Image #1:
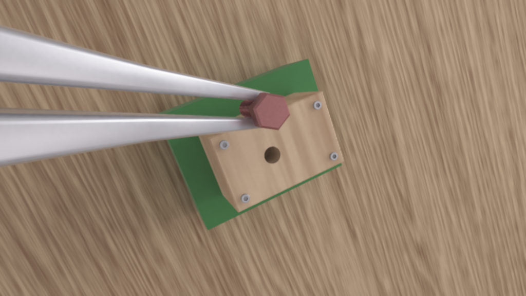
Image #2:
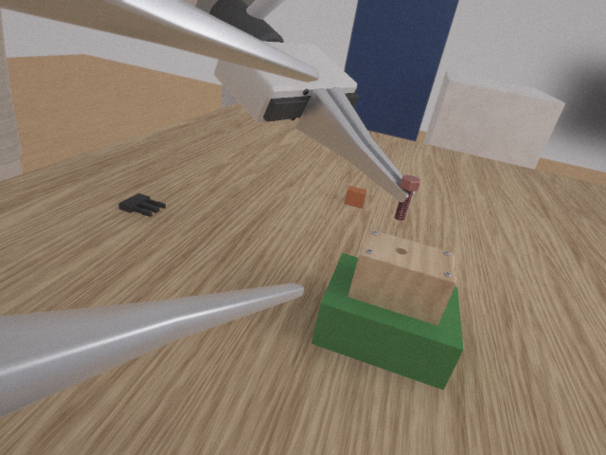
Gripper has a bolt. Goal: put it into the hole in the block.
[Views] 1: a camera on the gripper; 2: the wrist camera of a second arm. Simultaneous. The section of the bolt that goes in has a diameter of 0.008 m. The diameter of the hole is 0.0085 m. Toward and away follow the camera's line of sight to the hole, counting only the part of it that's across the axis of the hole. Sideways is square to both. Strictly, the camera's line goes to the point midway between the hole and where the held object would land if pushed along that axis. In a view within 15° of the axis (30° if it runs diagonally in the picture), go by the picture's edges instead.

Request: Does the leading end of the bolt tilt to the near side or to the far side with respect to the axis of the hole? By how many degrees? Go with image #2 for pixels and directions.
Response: 1° to the far side

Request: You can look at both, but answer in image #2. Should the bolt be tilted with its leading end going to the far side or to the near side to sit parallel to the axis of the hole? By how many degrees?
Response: 1° to the near side

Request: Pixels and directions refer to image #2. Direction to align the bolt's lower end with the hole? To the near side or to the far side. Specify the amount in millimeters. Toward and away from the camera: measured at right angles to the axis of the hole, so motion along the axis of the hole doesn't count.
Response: 26.6 mm to the near side

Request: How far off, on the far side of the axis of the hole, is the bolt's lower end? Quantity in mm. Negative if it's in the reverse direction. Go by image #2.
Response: +26.6
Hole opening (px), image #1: x=272, y=155
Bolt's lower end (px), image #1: x=247, y=108
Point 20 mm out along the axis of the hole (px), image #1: x=288, y=161
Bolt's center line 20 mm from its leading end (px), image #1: x=262, y=110
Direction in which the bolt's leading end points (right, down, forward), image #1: [-0.32, -0.14, 0.94]
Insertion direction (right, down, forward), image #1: [-0.32, -0.12, 0.94]
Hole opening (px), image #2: x=401, y=251
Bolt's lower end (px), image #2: x=399, y=218
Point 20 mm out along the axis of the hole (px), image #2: x=409, y=225
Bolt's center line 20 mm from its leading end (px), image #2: x=406, y=193
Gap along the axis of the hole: 11.0 mm
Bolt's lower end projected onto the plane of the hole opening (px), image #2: x=395, y=231
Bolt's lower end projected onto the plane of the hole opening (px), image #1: x=240, y=108
